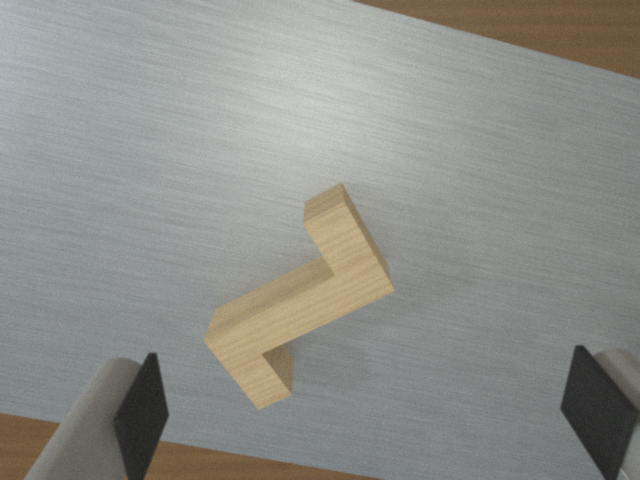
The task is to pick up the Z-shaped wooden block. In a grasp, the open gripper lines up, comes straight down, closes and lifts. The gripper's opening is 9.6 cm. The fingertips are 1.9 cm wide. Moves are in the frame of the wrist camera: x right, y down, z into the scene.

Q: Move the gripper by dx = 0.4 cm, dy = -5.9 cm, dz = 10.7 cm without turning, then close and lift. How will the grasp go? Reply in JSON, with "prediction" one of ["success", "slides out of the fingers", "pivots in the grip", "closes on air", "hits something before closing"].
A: {"prediction": "slides out of the fingers"}

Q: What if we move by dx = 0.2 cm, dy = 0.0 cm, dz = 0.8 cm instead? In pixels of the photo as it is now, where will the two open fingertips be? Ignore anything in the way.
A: (180, 374) and (557, 368)

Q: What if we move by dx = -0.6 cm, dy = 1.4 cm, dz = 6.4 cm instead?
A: (204, 368) and (459, 363)
